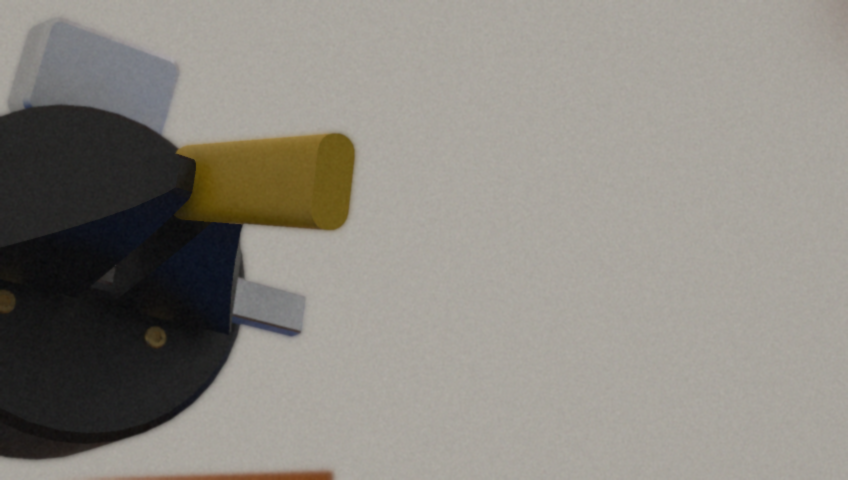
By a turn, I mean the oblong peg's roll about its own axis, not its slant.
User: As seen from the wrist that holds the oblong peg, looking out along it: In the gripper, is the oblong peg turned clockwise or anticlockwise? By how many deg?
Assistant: 9 deg clockwise
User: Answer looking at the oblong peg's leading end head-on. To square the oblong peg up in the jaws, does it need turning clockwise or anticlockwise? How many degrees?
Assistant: 9 deg clockwise
